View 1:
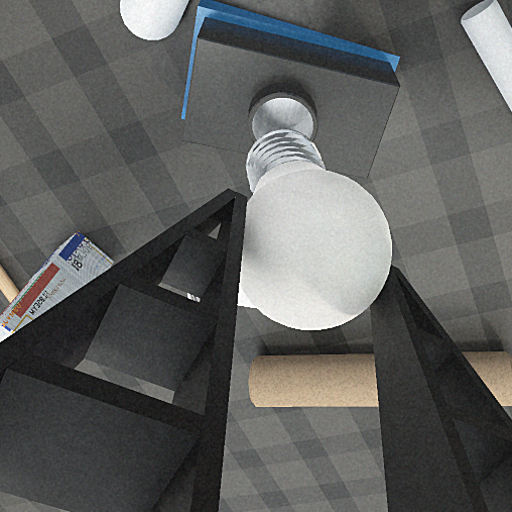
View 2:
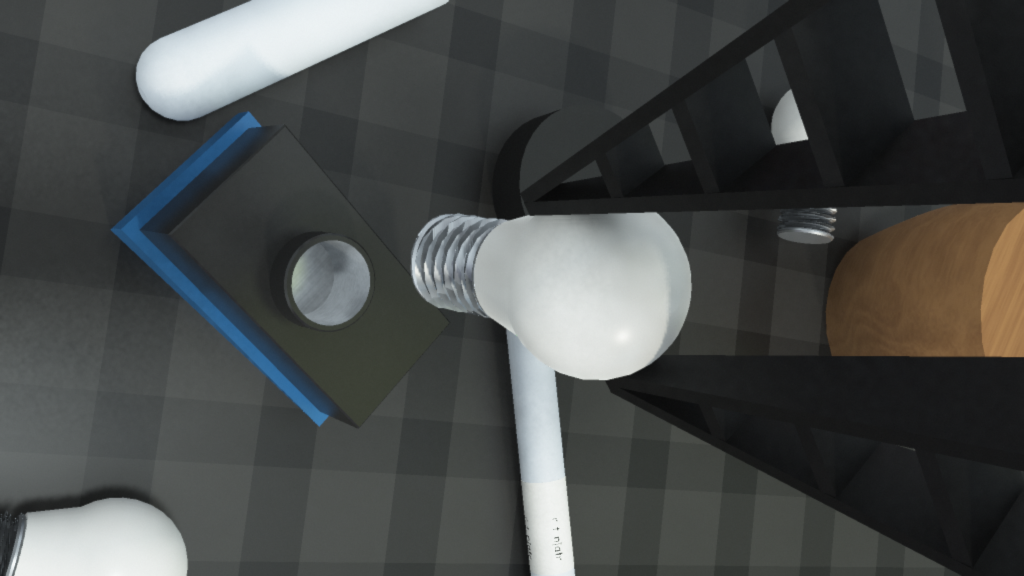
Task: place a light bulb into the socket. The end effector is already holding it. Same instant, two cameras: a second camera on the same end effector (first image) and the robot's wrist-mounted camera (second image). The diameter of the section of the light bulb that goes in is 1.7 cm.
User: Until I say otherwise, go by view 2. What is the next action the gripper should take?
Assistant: Swing the light bulb's back end 9° toward the camera, pivoting on its leading end. Shift the light bulb 8 mm down in the image and 3 mm toward the camera. Then guide it straight in.
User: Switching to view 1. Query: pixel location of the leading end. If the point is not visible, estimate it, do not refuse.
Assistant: (282, 161)
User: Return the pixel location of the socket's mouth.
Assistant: (282, 126)
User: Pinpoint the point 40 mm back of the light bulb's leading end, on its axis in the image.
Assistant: (317, 265)
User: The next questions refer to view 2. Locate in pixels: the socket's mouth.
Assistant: (331, 283)
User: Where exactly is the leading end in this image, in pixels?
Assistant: (444, 259)
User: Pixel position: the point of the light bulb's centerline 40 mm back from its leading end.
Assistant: (621, 290)
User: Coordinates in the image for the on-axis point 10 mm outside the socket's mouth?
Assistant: (354, 287)
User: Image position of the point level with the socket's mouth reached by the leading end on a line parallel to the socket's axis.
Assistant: (351, 248)
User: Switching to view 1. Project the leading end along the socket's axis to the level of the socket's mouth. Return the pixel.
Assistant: (281, 99)
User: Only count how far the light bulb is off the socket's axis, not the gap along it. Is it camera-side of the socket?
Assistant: Yes.
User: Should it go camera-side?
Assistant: No.
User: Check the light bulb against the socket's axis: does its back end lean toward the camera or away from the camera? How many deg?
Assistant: Toward, 2°
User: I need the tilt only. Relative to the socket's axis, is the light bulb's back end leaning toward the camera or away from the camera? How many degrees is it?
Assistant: Toward, 2°
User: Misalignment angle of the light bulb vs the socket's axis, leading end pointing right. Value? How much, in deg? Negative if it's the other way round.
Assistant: -9
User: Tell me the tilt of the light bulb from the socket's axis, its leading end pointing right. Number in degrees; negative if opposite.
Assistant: -9
